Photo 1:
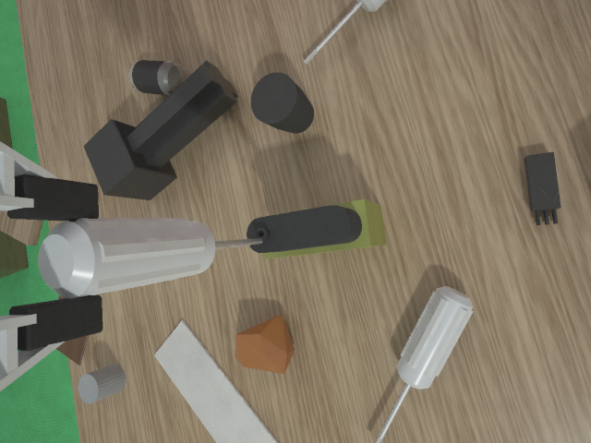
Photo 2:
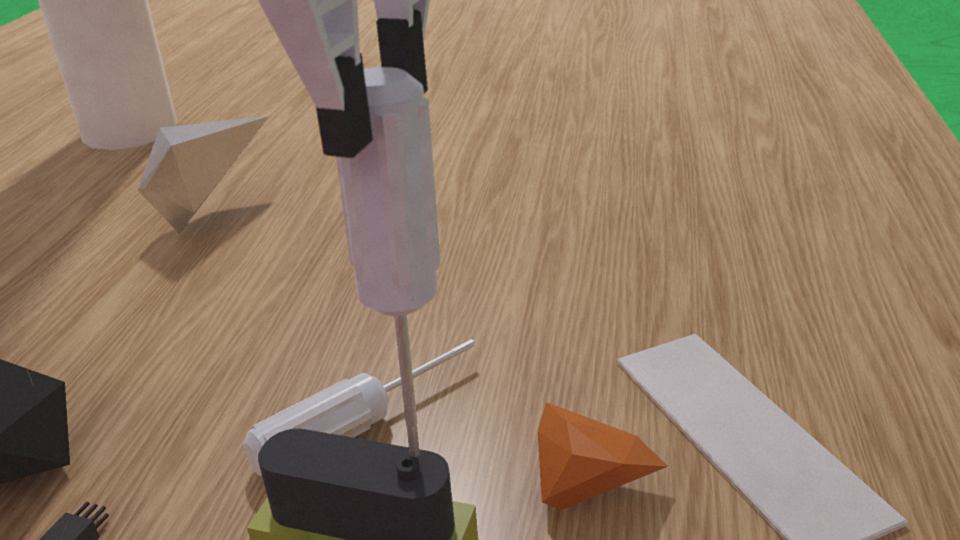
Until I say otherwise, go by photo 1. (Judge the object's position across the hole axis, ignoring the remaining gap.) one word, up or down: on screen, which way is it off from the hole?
down

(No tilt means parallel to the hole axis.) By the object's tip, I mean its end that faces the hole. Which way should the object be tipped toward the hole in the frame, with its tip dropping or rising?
dropping
